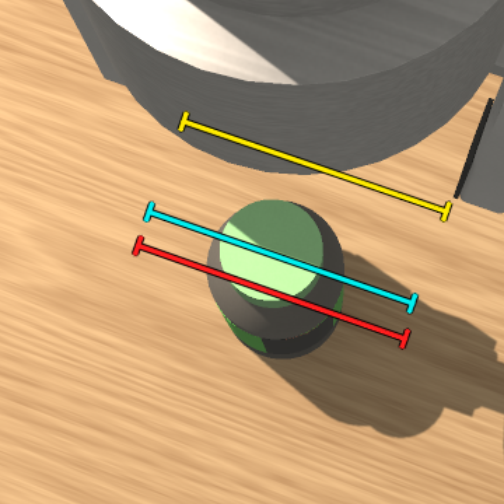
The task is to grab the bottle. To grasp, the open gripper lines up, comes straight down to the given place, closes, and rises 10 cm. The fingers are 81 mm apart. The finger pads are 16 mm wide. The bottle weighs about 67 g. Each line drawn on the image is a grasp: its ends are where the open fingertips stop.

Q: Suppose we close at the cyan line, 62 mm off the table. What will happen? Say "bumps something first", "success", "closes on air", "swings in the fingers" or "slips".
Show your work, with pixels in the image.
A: Open fingertips: [149, 211] and [412, 303]
Way in: clear.
The fingers overlap it by 25 mm from their tips.
Width at the pads: 37 mm
Once gripped, the pads press on it about 30° from head-on.
Weight: about 67 g
Center of mass: [278, 280], 3 mm horizontally from the middle of where it's gripped
The pads can hold that.
Answer: success
